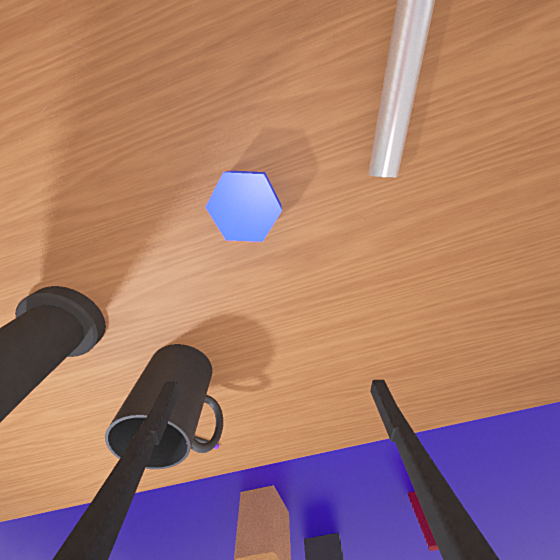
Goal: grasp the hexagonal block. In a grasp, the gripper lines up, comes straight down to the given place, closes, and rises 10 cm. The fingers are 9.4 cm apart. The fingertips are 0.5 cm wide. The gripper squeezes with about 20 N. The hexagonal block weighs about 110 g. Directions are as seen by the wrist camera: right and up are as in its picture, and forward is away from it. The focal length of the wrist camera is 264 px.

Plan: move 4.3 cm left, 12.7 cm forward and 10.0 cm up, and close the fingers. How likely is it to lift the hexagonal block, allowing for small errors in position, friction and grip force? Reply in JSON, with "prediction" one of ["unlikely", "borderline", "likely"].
{"prediction": "borderline"}
